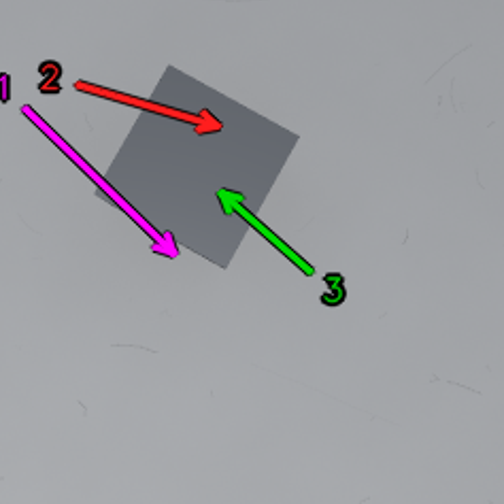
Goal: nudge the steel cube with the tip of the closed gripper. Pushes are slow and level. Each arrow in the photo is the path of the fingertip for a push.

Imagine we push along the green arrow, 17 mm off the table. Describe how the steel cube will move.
It slides along with almost no turn.
